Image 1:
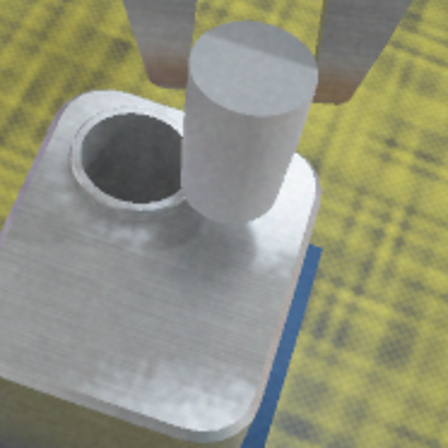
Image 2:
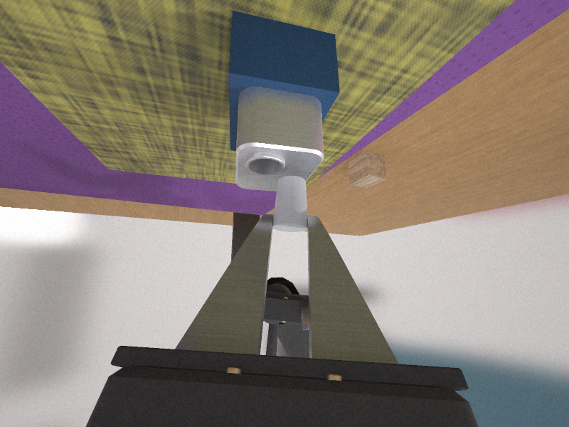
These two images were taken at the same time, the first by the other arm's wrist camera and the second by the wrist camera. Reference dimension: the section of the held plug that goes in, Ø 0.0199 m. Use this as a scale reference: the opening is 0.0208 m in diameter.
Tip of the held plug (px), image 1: (229, 184)
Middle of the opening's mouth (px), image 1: (136, 157)
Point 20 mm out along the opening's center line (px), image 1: (151, 88)
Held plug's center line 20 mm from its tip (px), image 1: (245, 110)
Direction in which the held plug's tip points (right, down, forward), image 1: [-0.04, 0.66, 0.75]
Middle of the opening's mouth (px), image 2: (265, 167)
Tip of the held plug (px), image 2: (291, 181)
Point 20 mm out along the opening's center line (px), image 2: (264, 197)
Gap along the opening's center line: 6.5 mm
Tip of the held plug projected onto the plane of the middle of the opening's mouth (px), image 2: (291, 172)
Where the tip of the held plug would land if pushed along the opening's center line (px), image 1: (223, 205)

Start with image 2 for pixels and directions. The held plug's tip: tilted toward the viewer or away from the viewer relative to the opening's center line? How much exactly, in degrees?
2 degrees away

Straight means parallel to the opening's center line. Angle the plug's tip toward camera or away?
toward

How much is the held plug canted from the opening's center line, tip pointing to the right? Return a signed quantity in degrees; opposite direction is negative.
+3

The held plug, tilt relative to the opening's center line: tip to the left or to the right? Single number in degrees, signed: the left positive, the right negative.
-3

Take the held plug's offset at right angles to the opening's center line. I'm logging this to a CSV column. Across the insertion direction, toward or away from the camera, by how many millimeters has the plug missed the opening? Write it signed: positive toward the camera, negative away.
-7.7

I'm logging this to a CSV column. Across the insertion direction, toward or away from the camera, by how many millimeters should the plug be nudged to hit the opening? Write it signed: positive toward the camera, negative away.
7.7

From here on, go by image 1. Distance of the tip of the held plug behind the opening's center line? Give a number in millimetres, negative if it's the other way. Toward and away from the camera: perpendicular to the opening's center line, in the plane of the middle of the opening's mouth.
-5.6

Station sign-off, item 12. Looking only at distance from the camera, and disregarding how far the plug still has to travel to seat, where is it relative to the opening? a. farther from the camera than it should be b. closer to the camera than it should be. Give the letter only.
b

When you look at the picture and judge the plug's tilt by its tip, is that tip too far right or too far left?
The tip is too far right.
